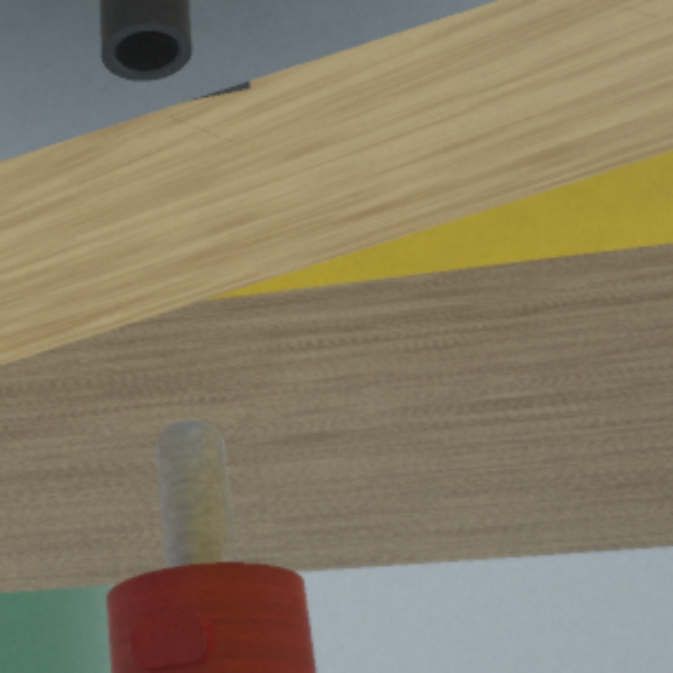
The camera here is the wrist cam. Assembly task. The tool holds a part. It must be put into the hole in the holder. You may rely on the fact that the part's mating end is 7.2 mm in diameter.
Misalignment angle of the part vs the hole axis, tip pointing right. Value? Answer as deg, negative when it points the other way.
-2

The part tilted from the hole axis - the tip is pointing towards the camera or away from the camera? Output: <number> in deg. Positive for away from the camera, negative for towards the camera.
+3

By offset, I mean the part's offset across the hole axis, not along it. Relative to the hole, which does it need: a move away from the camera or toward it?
toward

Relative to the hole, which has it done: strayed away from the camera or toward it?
away

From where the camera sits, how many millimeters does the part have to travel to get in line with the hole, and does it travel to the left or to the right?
2.3 mm, to the left
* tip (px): (188, 431)
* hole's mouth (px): (146, 53)
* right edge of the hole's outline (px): (178, 50)
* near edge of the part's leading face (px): (187, 420)
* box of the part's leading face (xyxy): [160, 420, 215, 442]
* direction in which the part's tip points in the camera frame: [-0.04, -0.91, 0.42]
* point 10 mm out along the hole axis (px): (150, 125)
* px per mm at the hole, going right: 8.6

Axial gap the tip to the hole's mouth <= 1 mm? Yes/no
no
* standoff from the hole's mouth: 46.8 mm
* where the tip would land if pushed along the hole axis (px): (166, 61)
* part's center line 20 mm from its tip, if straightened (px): (199, 621)
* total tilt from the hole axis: 4°
